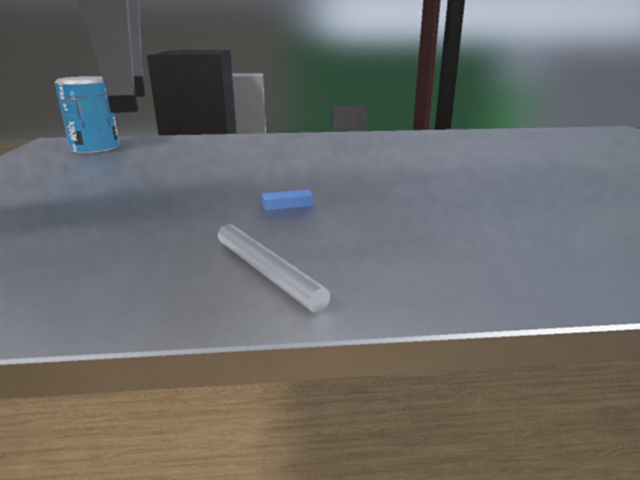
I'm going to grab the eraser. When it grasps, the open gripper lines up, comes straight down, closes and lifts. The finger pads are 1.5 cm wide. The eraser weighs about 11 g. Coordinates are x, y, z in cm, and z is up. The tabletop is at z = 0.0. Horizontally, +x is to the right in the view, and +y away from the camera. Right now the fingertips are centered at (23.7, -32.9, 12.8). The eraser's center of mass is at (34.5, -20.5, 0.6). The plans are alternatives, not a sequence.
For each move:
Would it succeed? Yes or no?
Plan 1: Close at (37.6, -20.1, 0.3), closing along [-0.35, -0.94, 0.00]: No
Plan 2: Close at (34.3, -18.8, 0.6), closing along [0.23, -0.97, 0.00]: Yes
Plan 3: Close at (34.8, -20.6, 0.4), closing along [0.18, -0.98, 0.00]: Yes
